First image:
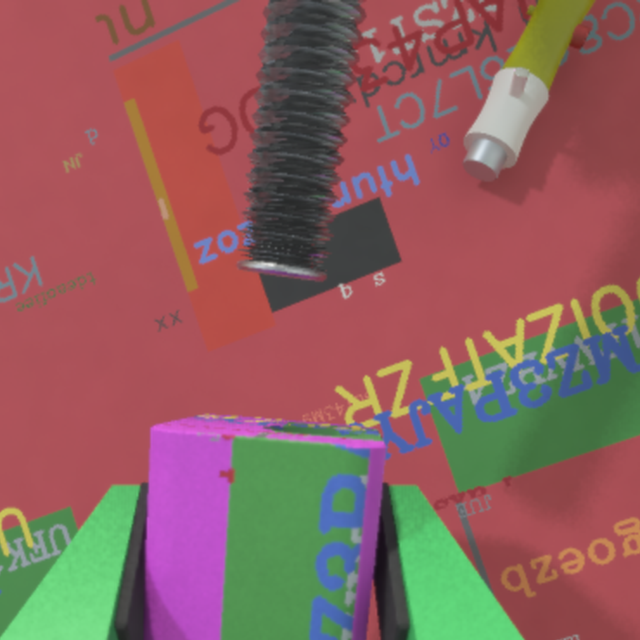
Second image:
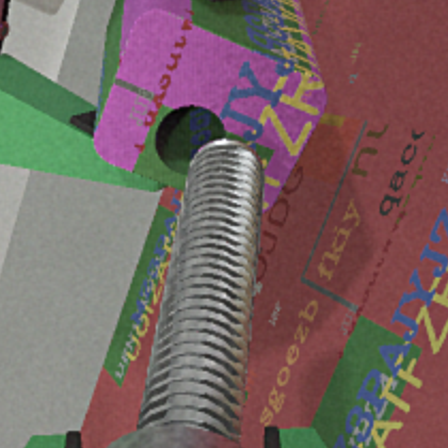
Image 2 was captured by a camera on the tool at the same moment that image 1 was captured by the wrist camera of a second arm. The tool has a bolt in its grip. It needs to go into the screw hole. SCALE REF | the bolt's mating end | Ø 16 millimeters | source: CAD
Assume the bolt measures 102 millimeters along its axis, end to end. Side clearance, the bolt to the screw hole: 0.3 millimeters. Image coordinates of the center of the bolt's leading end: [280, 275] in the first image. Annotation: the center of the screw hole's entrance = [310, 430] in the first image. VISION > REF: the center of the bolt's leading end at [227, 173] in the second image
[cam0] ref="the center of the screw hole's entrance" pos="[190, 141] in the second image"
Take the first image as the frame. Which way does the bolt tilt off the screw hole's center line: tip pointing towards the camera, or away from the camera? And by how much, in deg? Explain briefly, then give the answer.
If it were straight, the bolt would be seen about 97° from end-on
It's seen about 91° from end-on
Its back end leans 97 - 91 = 6° towards the camera, so its tip points away from the camera
Answer: 6° away

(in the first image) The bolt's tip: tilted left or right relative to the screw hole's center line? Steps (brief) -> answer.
Tip at [280, 275]
30 mm back along its center line: [306, 75]
If it were straight, that would be at [294, 81]
The difference has a component of 11.9 px right
At about 6.27 px/mm, that's 11.9 / 6.27 = 1.9 mm
Its back end leans asin(1.9 / 30) = 4° that way, so its tip points left
Answer: Left

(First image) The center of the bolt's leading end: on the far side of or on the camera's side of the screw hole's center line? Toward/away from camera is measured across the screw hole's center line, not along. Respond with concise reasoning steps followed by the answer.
The first image: tip at [280, 275], screw hole at [310, 430]
The second image: tip at [227, 173], screw hole at [190, 141]
Let g be the gap along the axis, d the offset away from the first image's camera, and s the offset to the right in the first image
s ≈ -7.0 mm
In the first image it looks 25.8 mm out along the axis: 1.0 g + 0.07 d = 25.8
In the second image it looks 7.1 mm across the axis (right is positive): 0.93 d - 0.36 s = 7.1
Solving: g = 25.5 mm, d = 4.9 mm
Answer: Far side
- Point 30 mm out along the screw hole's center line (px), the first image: [325, 245]
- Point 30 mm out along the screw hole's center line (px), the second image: [193, 208]
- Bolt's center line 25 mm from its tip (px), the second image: [216, 242]
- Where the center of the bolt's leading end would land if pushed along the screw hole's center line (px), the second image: [221, 118]
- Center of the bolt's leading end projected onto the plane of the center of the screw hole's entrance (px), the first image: [270, 425]

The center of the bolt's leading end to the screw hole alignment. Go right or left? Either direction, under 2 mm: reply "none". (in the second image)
Left
